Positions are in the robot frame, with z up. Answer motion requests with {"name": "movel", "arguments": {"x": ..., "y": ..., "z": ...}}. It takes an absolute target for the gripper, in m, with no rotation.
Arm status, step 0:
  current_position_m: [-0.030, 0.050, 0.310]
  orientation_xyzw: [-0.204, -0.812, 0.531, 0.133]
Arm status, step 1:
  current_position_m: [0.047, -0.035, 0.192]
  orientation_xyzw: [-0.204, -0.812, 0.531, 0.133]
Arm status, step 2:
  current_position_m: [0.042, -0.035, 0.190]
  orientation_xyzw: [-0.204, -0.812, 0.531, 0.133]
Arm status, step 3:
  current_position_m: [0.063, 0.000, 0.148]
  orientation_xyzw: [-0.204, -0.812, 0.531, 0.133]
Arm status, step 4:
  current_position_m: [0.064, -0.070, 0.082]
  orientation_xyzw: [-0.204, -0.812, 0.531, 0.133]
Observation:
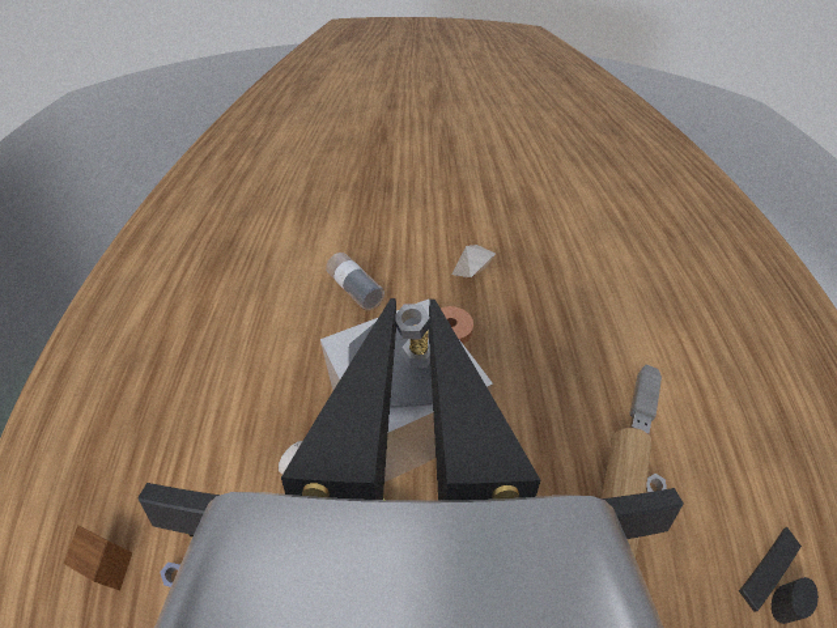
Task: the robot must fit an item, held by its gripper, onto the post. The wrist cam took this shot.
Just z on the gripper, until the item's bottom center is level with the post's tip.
{"name": "movel", "arguments": {"x": 0.064, "y": -0.070, "z": 0.078}}
